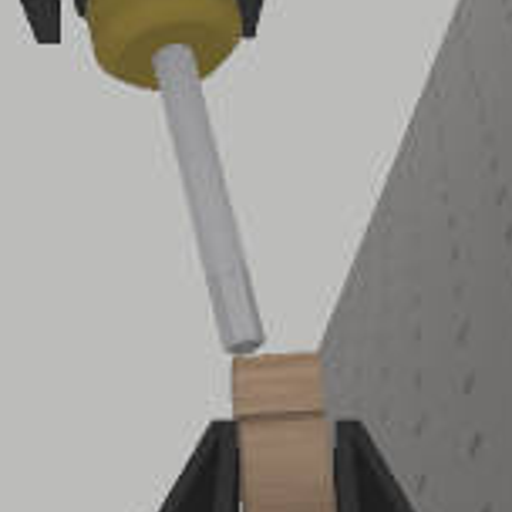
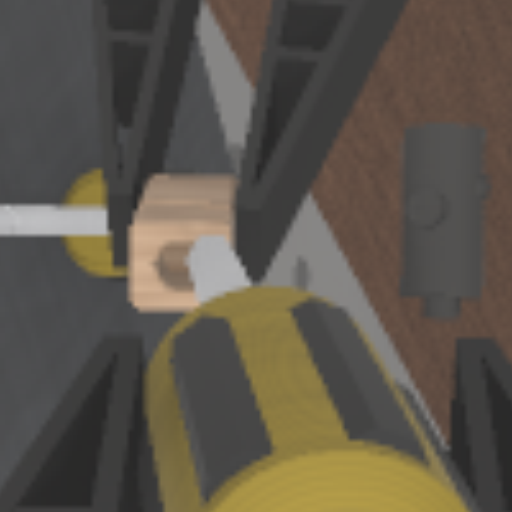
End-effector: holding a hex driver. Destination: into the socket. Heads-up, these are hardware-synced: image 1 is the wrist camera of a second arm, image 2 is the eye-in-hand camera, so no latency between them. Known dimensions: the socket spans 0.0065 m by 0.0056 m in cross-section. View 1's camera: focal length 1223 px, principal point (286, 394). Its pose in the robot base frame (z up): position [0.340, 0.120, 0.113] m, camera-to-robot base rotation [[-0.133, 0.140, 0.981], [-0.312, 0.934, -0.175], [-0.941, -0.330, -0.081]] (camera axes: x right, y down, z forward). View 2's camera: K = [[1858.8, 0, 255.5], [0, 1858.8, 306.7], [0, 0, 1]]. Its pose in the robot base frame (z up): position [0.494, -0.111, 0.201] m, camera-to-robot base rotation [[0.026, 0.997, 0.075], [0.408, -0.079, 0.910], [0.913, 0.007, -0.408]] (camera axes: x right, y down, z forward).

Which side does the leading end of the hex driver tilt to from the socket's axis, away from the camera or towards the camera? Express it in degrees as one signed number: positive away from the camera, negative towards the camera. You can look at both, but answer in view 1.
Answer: 1

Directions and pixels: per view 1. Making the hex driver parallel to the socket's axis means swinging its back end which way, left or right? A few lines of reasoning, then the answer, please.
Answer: Leading end at (245, 347)
50 mm back along its center line: (170, 45)
If it were straight, that would be at (217, 41)
The difference has a component of 47.8 px left
At about 6.67 px/mm, that's 47.8 / 6.67 = 7.2 mm
Its back end leans asin(7.2 / 50) = 8° that way, so its leading end points right
Final answer: right

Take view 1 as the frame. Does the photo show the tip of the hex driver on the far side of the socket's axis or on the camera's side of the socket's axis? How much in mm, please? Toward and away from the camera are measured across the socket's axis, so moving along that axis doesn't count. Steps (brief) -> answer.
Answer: View 1: leading end at (245, 347), socket at (273, 368)
View 2: leading end at (211, 256), socket at (180, 266)
Let g be the gap along the axis, d the offset away from view 1's camera, and s the offset to the right in view 1
s ≈ -3.6 mm
In view 1 it looks 3.2 mm out along the axis: 0.93 g - 0.36 d = 3.2
In view 2 it looks -1.9 mm out along the axis: 0.28 g + 0.95 d + 0.13 s = -1.9
Solving: g = 2.6 mm, d = -2.3 mm
Final answer: 2.3 mm to the camera's side

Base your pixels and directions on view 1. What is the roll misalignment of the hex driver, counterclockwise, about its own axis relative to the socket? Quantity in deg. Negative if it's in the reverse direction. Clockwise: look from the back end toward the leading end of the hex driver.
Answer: 0

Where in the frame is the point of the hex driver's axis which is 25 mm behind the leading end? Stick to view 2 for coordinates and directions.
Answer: (234, 319)

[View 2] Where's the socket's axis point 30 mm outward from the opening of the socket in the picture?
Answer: (162, 344)

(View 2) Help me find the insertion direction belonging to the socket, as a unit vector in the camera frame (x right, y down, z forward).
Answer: [0.03, -0.29, 0.96]

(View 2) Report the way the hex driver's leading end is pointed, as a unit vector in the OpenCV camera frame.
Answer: [-0.12, -0.29, 0.95]

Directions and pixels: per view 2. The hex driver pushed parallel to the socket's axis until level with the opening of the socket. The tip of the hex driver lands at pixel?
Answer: (212, 251)

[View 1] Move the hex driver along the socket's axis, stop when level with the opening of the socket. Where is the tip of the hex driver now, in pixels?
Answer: (246, 365)
